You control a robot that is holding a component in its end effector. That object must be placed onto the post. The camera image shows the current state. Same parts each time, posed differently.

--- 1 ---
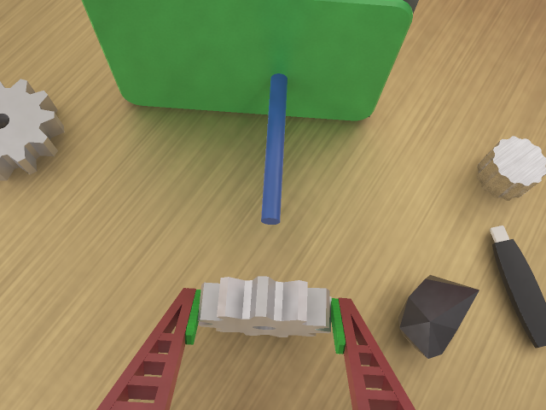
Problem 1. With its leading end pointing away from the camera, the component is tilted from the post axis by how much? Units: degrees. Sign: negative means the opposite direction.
0
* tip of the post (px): (270, 221)
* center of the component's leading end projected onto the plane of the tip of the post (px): (270, 221)
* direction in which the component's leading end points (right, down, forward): [0.05, -0.92, 0.39]

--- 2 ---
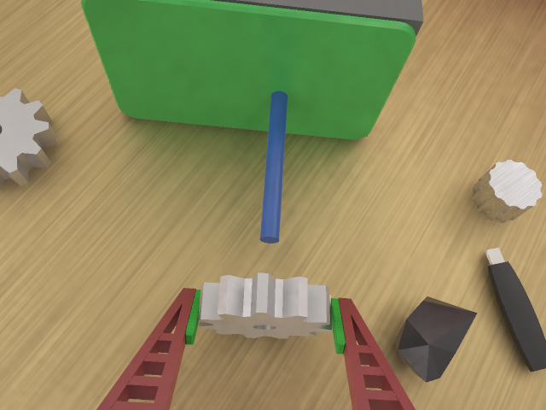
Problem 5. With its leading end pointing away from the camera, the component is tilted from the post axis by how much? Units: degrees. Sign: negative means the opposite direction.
+1
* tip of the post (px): (269, 240)
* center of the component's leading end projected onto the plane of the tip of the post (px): (269, 240)
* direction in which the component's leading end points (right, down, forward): [0.03, -0.91, 0.42]

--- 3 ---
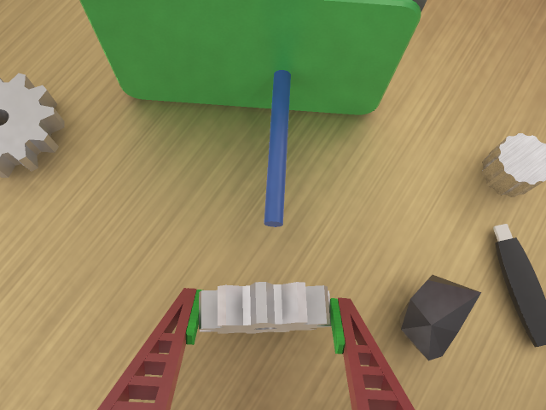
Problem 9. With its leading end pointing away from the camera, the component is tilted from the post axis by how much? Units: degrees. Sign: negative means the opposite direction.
0
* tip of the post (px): (273, 224)
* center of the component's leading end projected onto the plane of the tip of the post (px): (268, 222)
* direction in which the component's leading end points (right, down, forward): [-0.04, -0.95, 0.32]

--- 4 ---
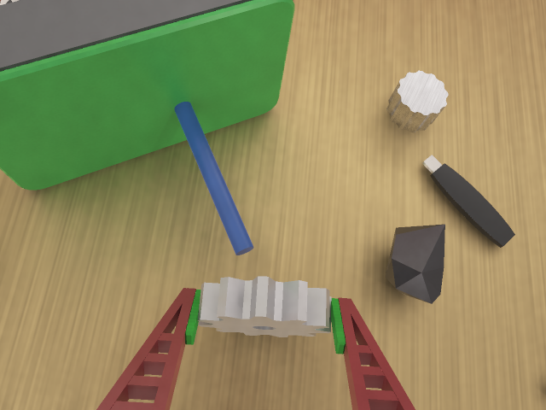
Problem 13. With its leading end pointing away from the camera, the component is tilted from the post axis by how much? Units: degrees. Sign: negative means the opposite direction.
+6
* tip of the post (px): (244, 251)
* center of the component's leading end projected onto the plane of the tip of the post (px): (247, 248)
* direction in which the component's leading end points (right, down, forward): [0.05, -0.92, 0.39]
